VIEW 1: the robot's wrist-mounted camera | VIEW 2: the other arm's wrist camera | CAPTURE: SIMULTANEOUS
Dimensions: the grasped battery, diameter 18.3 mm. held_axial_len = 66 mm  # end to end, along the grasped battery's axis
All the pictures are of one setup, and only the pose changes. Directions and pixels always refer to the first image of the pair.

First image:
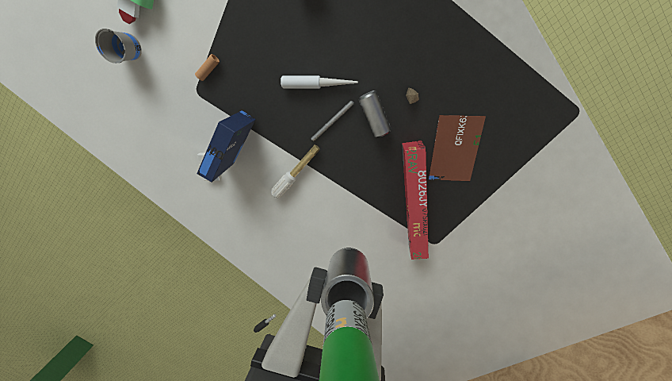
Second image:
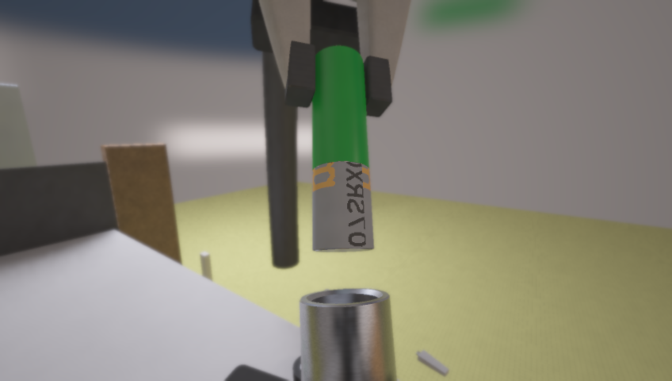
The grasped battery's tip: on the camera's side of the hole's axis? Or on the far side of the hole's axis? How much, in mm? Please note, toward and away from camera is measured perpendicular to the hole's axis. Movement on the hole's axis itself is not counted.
Far side, 2.5 mm
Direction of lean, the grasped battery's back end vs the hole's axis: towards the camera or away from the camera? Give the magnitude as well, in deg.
Towards, 4°
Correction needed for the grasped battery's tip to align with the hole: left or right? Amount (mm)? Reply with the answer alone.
Right, 0.1 mm
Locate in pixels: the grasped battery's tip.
(346, 319)
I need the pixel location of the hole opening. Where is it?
(347, 301)

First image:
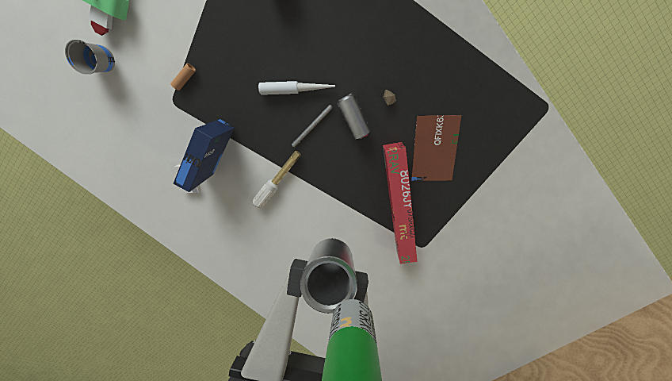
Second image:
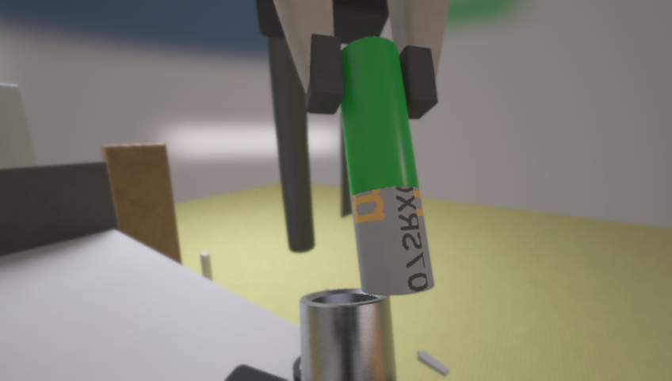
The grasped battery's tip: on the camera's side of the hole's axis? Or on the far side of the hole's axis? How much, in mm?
Far side, 14.3 mm
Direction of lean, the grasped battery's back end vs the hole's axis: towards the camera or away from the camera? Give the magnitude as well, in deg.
0°
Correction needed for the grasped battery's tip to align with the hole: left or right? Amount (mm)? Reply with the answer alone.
Left, 10.9 mm
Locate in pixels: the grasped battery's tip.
(352, 319)
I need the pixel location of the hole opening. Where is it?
(328, 285)

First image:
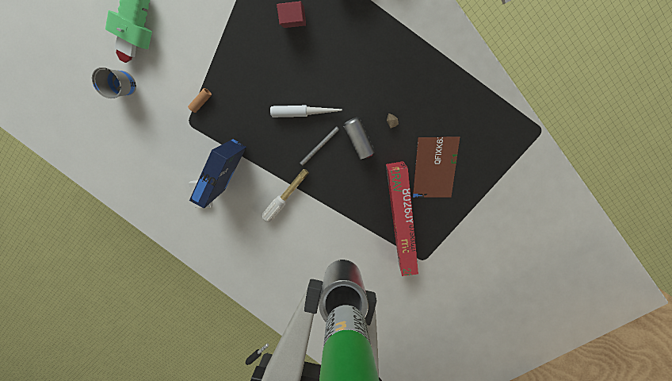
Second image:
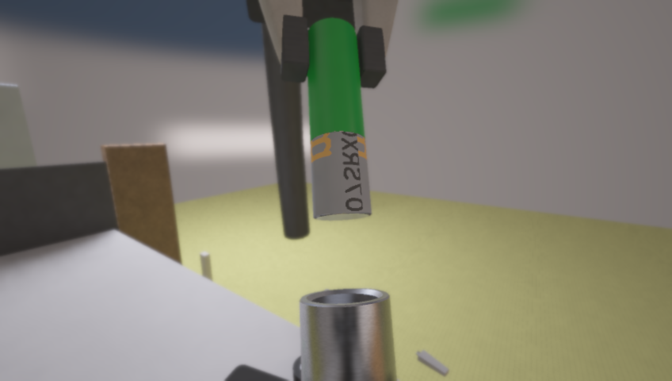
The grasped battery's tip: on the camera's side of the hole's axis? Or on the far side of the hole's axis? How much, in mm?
0.0 mm
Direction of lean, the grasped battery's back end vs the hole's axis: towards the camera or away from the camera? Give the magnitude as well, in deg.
Towards, 2°
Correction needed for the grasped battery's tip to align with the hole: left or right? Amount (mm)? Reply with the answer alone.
Left, 0.8 mm
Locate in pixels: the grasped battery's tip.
(346, 325)
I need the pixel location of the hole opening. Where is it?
(343, 305)

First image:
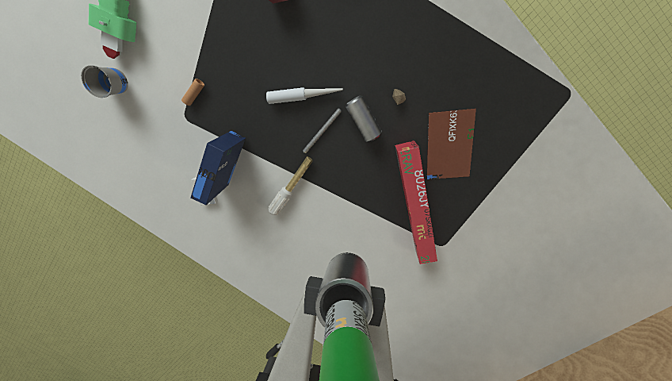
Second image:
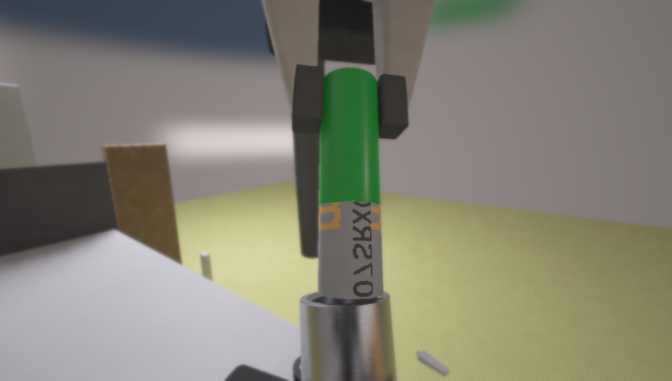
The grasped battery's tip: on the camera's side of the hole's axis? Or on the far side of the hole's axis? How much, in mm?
Far side, 5.0 mm
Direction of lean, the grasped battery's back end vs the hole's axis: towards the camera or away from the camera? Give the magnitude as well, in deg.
Towards, 1°
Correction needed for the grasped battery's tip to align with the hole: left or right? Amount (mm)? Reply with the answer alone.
Left, 1.4 mm
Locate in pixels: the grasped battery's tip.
(346, 319)
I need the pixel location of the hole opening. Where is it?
(344, 307)
